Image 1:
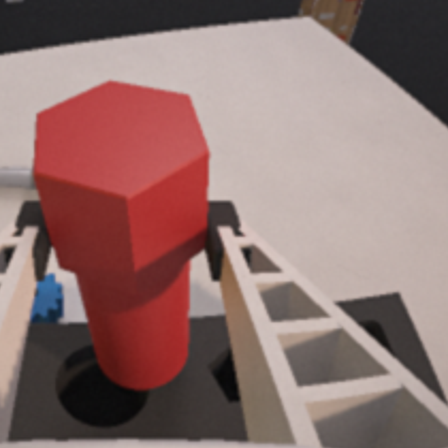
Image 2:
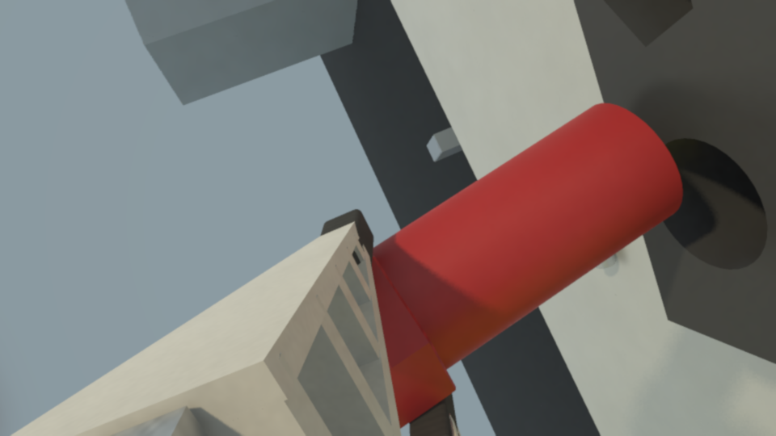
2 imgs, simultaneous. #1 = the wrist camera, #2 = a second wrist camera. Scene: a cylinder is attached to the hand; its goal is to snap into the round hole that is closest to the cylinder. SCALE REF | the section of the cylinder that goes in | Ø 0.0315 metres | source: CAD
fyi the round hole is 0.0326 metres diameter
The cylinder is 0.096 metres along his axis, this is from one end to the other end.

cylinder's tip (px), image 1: (142, 348)
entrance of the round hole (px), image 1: (102, 384)
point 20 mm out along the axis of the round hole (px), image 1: (106, 360)
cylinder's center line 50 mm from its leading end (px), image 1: (132, 262)
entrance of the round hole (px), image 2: (702, 204)
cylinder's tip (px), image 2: (628, 161)
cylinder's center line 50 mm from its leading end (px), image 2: (456, 276)
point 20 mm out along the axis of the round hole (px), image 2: (630, 239)
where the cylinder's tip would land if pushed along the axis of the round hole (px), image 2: (657, 148)
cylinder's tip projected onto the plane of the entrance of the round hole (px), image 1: (139, 358)

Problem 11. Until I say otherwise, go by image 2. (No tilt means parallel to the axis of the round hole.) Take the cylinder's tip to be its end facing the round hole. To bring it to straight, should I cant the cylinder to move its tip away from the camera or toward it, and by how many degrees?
Tip away from the camera, 5.2°

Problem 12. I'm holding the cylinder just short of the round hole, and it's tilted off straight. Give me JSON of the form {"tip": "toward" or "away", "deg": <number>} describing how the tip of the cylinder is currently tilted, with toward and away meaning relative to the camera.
{"tip": "toward", "deg": 5.2}

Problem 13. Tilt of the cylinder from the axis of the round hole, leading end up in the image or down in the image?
up

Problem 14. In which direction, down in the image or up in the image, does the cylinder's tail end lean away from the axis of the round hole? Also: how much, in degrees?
down, 8.2°

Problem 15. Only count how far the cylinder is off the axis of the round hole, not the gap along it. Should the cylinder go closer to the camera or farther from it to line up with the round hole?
Closer

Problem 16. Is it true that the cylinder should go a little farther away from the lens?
No

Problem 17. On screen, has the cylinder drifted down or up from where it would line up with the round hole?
Up

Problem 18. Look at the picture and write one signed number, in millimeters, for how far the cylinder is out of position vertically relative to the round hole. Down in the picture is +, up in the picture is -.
-16 mm

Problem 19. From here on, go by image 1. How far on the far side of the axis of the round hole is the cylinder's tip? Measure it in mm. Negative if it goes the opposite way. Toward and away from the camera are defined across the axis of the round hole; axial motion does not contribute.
13
